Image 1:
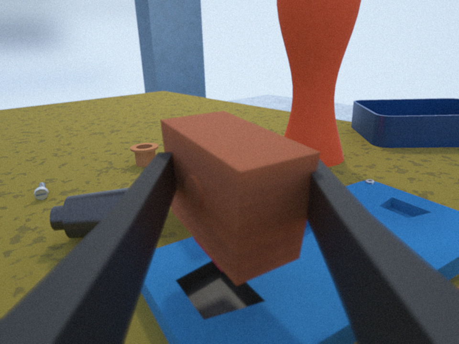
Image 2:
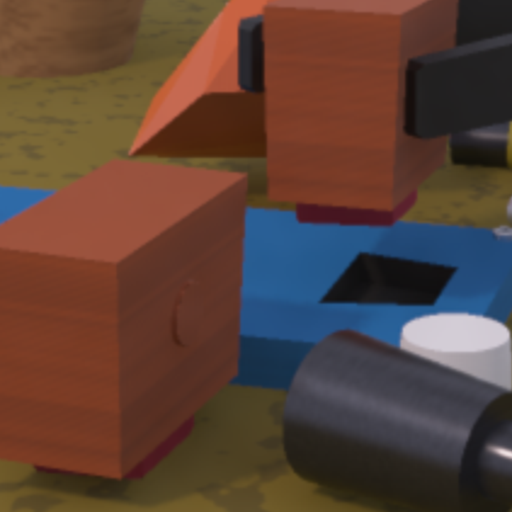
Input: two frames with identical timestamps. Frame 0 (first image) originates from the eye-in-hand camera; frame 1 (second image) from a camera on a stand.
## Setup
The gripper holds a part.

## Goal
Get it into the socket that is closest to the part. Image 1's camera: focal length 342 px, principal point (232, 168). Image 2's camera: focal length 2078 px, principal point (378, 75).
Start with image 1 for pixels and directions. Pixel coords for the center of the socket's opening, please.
(215, 287)

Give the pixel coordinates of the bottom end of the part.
(228, 247)

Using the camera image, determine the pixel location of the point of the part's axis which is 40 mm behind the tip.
(229, 156)

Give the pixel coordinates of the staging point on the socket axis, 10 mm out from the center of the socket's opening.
(214, 266)

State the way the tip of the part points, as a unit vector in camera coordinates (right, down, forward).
[-0.01, 0.92, 0.40]

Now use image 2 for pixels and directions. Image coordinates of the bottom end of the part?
(360, 212)

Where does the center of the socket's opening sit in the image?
(392, 281)

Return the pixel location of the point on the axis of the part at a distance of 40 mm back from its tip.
(365, 32)

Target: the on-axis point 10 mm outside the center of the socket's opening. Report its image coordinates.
(393, 238)

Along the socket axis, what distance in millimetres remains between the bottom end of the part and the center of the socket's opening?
15.5 mm

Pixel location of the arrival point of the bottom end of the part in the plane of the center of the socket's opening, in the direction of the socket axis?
(359, 279)

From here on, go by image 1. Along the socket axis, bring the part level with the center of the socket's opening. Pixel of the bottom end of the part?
(230, 279)

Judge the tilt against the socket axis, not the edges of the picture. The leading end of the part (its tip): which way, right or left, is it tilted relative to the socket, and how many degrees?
Left, 2.1°

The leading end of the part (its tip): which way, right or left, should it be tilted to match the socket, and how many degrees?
Right, 2.1°

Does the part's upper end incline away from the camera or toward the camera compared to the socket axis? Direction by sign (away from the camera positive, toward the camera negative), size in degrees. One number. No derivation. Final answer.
-3.9

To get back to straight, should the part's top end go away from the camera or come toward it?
Away

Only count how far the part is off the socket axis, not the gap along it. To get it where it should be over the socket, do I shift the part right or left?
left

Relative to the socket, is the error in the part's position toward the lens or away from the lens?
Away from the lens

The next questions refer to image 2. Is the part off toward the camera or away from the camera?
away from the camera

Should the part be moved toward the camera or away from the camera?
toward the camera
